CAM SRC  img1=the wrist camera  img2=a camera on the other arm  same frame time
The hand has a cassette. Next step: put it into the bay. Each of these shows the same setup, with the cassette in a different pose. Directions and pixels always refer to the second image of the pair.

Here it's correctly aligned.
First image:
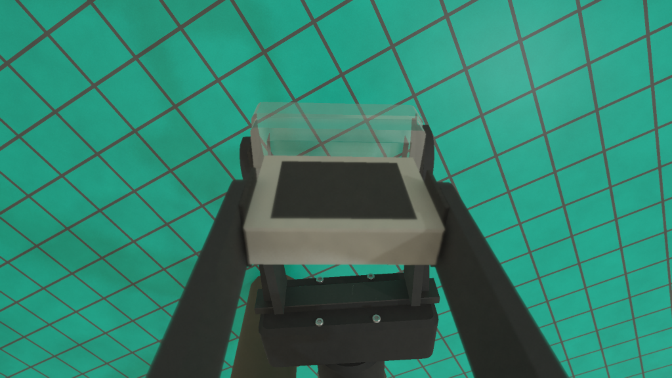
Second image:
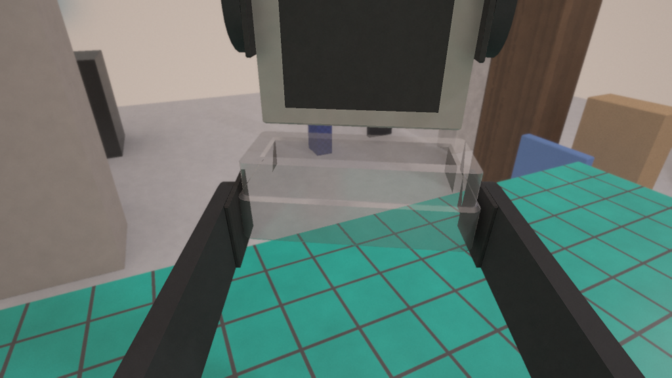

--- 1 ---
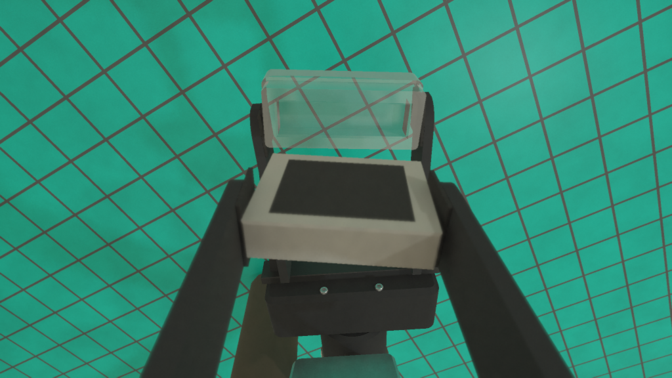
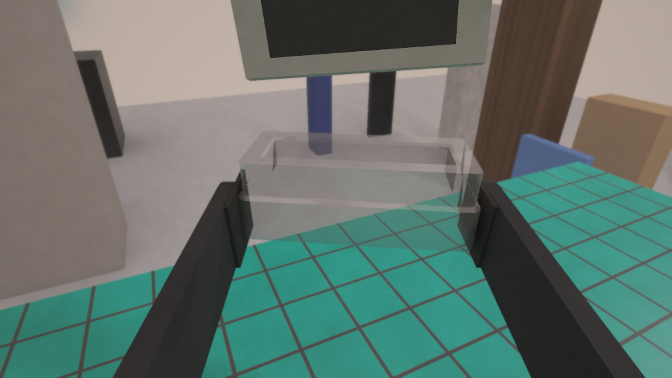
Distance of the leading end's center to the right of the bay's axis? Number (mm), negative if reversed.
-0.1
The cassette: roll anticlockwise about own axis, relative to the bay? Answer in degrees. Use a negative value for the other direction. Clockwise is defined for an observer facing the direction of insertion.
0
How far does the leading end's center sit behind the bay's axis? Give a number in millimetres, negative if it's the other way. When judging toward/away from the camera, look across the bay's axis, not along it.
-10.9
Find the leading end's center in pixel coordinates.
[362, 68]
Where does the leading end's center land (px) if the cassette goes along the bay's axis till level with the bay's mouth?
[358, 164]
